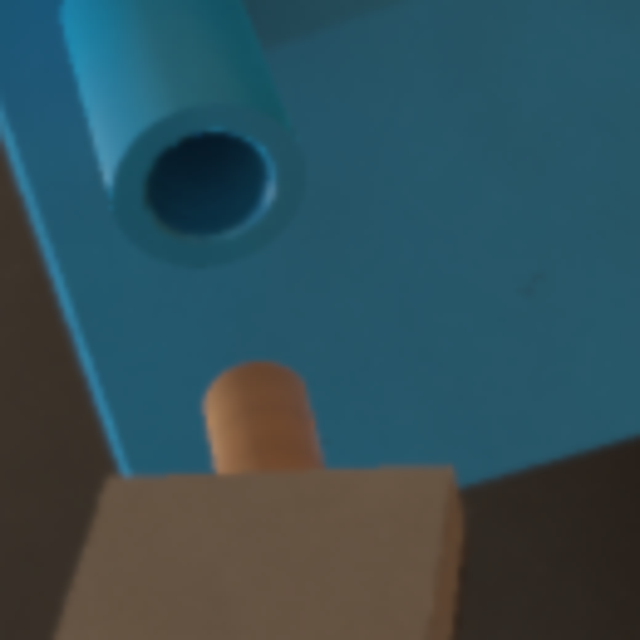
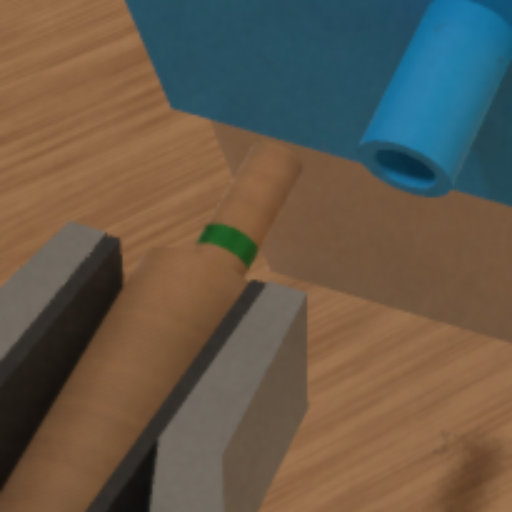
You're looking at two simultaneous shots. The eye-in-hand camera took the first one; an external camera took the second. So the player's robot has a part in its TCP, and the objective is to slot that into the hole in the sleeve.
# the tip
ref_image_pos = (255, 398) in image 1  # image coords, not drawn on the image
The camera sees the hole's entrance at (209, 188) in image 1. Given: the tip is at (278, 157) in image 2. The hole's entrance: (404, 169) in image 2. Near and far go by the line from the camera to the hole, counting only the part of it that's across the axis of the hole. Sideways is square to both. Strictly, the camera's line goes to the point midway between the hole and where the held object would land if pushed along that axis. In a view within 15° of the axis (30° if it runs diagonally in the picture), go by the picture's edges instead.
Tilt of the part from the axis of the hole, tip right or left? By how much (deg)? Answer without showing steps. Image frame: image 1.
right, 4°
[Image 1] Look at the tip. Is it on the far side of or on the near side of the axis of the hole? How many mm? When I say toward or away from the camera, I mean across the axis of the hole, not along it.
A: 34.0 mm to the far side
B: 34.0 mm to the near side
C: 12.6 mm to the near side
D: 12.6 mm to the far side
D
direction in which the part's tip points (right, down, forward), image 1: [-0.18, -0.70, 0.70]
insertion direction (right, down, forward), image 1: [-0.24, -0.67, 0.70]
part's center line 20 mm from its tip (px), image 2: (185, 320)
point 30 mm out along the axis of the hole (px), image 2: (278, 431)
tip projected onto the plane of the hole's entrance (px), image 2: (291, 133)
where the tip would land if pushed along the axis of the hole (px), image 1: (244, 365)
